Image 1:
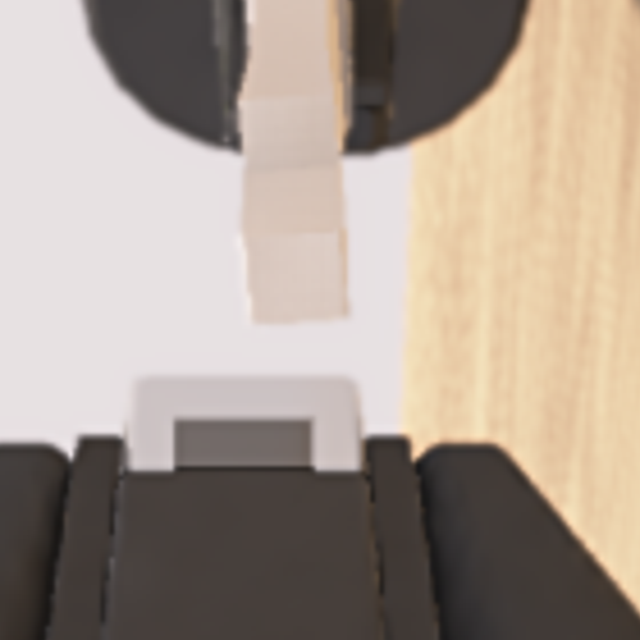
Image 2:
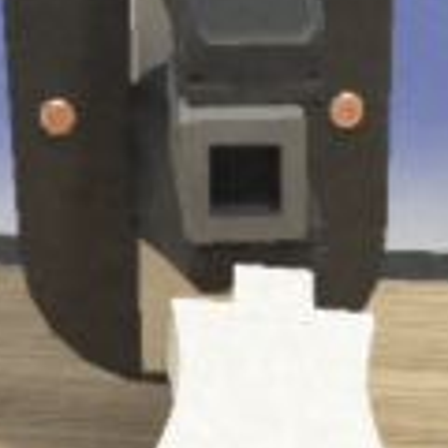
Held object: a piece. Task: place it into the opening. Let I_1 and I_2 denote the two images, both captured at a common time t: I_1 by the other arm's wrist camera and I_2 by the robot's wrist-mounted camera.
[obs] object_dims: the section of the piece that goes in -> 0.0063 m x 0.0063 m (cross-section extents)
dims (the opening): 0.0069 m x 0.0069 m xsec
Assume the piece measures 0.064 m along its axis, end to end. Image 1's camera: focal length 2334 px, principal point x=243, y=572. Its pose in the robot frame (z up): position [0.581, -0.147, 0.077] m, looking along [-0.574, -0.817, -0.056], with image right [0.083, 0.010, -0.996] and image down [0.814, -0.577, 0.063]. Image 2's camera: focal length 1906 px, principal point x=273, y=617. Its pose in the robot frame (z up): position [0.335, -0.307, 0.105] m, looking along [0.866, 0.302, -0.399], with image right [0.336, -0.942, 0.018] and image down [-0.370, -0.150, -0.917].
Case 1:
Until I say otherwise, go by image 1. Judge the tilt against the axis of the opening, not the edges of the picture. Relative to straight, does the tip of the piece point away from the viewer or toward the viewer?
away

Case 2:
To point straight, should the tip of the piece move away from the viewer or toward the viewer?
toward
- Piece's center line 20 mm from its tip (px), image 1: x=296, y=141
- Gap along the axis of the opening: 27 mm
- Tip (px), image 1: x=294, y=278

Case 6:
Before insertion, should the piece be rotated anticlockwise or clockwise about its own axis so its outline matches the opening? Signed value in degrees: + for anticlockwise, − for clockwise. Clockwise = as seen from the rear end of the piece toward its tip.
+5

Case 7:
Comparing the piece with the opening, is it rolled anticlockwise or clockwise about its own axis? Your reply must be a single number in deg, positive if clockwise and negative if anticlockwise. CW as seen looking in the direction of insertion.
+5
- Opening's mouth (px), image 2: x=245, y=180

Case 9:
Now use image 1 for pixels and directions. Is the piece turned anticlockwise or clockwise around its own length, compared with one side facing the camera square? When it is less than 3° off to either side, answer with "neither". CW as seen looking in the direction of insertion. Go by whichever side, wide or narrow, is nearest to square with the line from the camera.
Clockwise
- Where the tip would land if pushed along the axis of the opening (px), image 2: x=244, y=213
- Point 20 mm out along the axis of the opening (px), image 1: x=243, y=323
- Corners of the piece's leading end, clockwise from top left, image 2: x=235, y=264, x=310, y=270, x=303, y=340, x=230, y=334
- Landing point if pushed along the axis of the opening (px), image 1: x=304, y=477
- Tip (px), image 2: x=270, y=303
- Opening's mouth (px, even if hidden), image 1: x=243, y=479
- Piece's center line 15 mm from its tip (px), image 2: x=270, y=370

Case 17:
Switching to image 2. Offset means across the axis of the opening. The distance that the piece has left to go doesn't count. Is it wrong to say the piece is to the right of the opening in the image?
Yes
